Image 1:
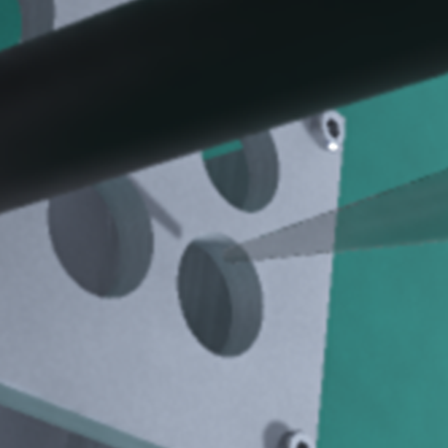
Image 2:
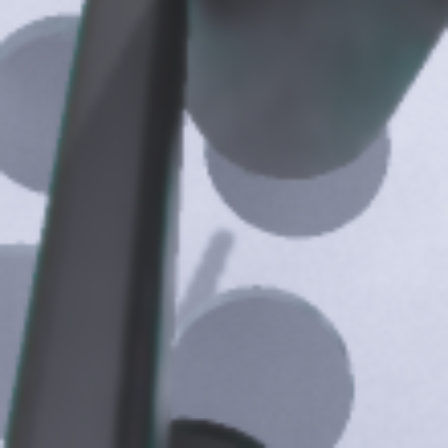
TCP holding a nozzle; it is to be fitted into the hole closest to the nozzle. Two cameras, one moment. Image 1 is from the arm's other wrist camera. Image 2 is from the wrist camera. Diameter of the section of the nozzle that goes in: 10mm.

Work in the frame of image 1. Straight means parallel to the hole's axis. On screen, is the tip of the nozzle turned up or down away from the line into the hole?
up
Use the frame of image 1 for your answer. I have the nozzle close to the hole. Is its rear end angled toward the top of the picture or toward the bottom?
Bottom
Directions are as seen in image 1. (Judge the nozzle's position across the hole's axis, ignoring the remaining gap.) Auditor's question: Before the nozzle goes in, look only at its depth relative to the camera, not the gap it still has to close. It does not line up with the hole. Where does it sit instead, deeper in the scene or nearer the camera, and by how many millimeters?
Nearer the camera, 1.2 mm
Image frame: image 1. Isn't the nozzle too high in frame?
Yes
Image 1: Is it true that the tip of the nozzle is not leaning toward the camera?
Yes
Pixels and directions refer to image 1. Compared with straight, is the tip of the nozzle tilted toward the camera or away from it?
The tip is tilted 5.3° away from the camera.
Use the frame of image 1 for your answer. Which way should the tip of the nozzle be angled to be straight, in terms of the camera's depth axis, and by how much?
Toward the camera, 5.3°
